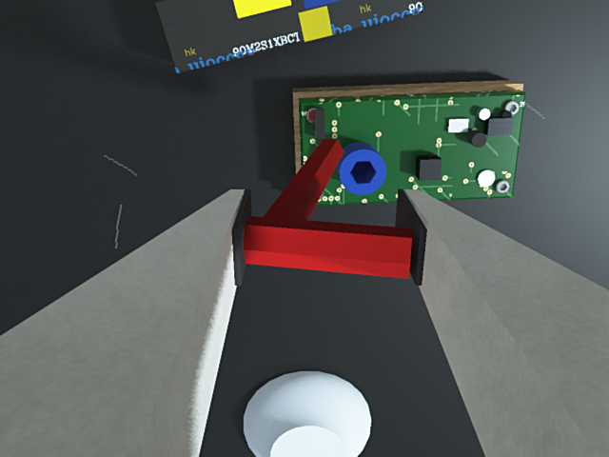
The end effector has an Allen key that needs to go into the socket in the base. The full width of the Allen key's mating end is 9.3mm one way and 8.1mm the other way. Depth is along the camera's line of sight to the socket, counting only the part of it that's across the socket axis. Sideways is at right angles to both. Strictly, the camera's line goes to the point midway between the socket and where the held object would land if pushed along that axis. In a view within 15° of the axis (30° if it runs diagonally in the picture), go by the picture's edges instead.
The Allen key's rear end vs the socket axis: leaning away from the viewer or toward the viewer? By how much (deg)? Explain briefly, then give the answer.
Tip at (330, 150)
50 mm back along its center line: (298, 199)
If it were straight, that would be at (346, 201)
The difference has a component of 17.9 px toward the viewer
At about 3.98 px/mm, that's 17.9 / 3.98 = 4.5 mm
Its rear end leans asin(4.5 / 50) = 5° that way, so its tip points away from the viewer
=> Toward, 5 degrees

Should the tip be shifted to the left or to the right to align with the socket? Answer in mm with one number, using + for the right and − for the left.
7.6

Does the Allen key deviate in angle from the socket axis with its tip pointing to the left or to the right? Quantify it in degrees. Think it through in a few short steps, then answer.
Tip at (330, 150)
50 mm back along its center line: (298, 199)
If it were straight, that would be at (346, 201)
The difference has a component of 43.2 px to the left
At about 4.2 px/mm, that's 43.2 / 4.2 = 10.3 mm
Its rear end leans asin(10.3 / 50) = 12° that way, so its tip points to the right
=> Right, 12 degrees

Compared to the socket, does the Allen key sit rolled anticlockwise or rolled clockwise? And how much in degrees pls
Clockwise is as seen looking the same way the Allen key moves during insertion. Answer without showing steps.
Clockwise, 2 degrees

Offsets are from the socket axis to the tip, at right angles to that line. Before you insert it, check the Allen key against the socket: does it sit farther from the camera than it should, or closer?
Closer

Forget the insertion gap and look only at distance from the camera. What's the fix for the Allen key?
Move it away from the camera.

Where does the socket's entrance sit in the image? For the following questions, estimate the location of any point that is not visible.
(362, 172)

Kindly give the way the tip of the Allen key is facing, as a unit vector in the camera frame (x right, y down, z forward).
[0.20, -0.36, 0.91]

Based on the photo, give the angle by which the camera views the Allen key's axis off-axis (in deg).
16 degrees

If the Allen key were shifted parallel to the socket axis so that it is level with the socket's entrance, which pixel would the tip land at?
(326, 139)
